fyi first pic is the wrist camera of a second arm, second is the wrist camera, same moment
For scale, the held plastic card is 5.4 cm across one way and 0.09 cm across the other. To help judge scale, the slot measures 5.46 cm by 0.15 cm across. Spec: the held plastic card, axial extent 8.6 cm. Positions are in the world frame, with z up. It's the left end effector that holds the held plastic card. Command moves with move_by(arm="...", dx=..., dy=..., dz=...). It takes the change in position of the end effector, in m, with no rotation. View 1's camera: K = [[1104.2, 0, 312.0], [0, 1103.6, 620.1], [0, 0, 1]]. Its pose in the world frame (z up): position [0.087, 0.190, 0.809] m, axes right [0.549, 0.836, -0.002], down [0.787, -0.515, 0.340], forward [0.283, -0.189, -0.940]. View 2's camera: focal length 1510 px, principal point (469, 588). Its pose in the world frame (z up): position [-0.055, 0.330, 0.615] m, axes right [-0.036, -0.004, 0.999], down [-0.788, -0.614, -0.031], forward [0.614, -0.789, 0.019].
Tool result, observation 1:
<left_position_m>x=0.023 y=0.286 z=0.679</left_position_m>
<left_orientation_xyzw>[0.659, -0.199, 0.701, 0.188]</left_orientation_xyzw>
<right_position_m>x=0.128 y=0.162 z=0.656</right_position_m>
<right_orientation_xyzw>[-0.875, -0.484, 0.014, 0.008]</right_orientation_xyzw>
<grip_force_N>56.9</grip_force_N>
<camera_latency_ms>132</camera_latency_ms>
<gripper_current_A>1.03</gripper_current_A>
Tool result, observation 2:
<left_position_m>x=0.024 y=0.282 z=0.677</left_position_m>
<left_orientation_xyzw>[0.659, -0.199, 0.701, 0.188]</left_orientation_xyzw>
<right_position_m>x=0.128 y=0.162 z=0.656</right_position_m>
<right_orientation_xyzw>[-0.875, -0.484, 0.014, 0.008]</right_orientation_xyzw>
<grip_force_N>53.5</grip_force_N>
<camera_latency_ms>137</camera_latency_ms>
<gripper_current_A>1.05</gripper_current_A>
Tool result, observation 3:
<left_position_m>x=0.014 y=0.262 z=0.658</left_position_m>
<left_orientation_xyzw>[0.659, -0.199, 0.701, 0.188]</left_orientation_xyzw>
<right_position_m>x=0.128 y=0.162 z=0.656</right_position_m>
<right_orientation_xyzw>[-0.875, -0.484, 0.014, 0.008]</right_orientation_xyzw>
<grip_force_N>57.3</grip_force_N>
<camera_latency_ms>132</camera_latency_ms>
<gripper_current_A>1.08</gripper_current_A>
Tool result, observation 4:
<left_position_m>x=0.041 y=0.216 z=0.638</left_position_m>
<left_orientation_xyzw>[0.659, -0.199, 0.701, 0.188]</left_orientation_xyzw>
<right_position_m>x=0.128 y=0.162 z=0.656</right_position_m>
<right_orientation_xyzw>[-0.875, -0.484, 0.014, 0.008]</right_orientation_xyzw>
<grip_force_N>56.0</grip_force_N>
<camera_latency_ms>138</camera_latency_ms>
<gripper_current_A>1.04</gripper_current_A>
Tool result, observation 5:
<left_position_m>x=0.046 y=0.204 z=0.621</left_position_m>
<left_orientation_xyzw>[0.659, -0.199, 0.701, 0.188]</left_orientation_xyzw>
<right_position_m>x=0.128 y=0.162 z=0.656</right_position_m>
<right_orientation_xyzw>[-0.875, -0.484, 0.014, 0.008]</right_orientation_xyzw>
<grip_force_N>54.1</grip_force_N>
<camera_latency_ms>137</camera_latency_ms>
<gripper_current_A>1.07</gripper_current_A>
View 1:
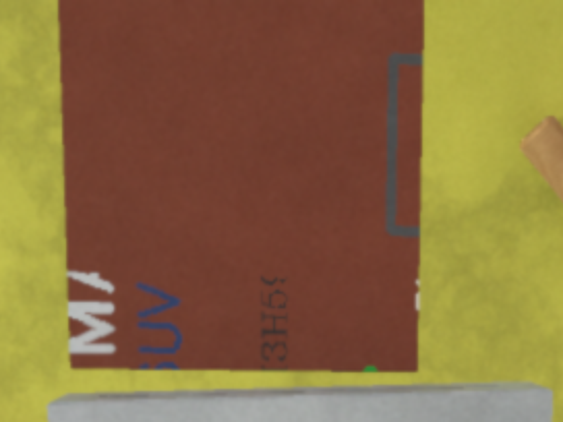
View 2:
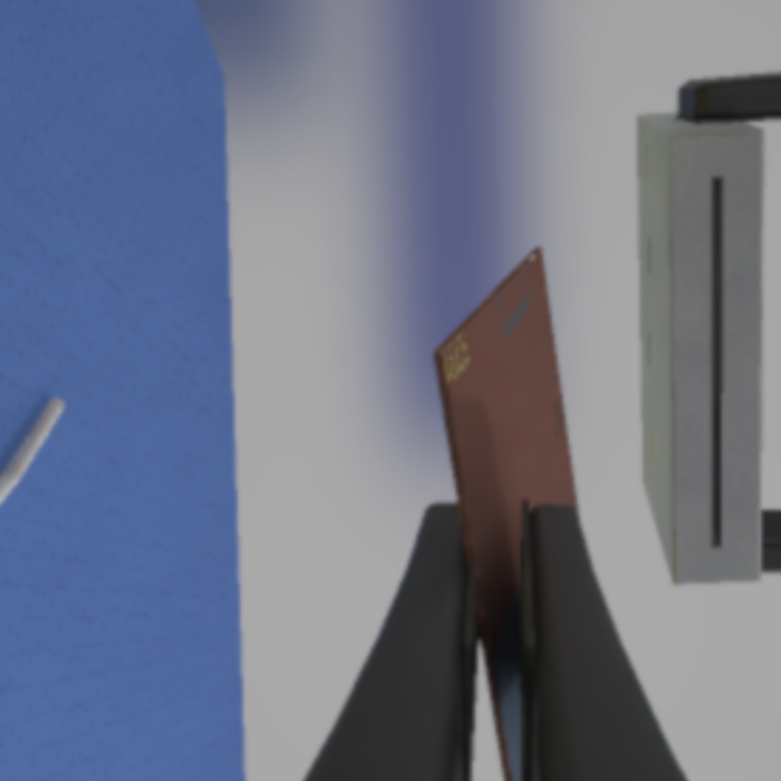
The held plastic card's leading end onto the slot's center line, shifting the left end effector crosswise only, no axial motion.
move_by(arm="left", dx=0.004, dy=0.008, dz=0.022)
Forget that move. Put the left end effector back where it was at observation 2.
move_by(arm="left", dx=-0.022, dy=0.078, dz=0.056)
